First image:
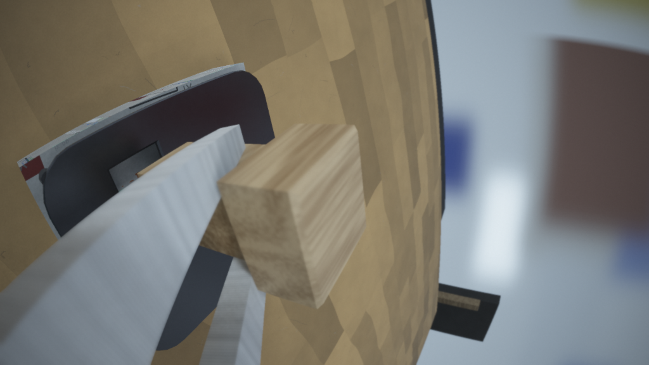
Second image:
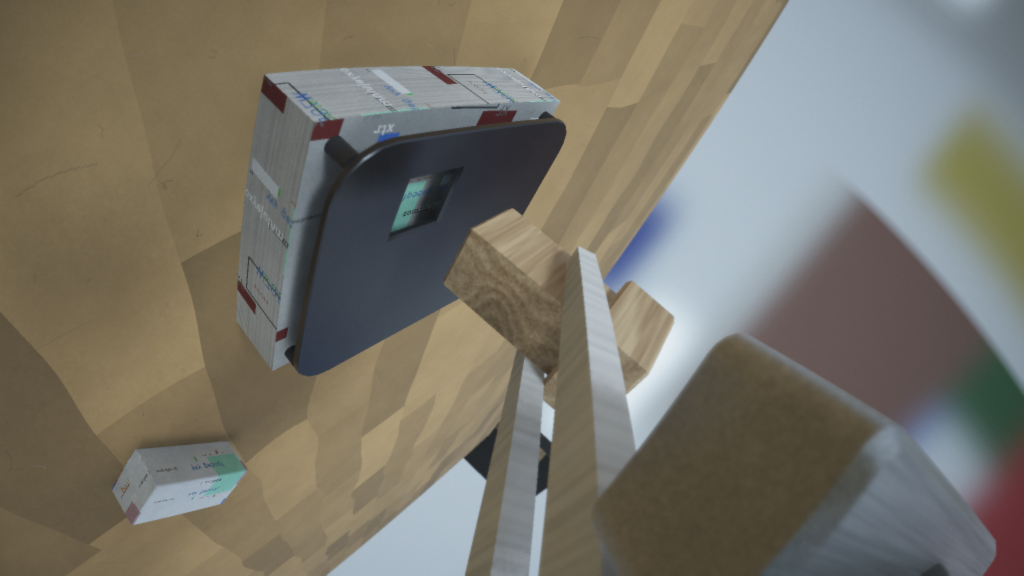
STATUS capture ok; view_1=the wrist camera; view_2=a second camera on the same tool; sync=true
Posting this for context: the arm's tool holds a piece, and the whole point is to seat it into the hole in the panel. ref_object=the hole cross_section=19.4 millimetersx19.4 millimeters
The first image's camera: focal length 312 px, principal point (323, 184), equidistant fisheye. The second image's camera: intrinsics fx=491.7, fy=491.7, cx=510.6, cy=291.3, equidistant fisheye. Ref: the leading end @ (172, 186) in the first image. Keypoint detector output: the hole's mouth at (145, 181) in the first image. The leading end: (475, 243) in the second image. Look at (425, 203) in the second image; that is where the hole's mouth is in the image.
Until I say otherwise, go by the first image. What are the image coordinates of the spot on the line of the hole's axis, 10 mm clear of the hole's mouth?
(158, 186)
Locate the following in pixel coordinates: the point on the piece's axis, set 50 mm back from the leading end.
(334, 214)
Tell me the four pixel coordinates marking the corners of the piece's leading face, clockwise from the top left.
(139, 174), (184, 146), (201, 195), (163, 227)
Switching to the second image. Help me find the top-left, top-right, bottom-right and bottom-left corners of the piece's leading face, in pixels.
(470, 228), (506, 209), (480, 255), (444, 277)
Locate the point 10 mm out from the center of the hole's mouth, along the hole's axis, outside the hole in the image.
(450, 226)
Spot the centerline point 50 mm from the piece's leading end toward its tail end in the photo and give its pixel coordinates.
(628, 372)
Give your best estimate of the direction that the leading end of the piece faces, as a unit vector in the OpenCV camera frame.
[-0.75, -0.64, 0.15]
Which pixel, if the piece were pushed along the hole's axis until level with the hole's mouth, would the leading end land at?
(428, 200)
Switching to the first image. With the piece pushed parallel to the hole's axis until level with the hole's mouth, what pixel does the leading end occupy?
(145, 178)
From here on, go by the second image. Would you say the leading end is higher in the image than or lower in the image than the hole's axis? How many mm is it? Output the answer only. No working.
Higher, 1.1 mm
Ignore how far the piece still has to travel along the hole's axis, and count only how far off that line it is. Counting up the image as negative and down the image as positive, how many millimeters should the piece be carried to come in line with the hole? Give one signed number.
+1.1 mm
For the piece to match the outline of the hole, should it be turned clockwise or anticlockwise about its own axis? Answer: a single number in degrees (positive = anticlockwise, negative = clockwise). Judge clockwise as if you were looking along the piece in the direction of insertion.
0
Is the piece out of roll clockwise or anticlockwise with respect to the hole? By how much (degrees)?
0°
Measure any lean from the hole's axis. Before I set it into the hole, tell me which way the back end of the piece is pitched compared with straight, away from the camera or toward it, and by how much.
Away from the camera by 5°
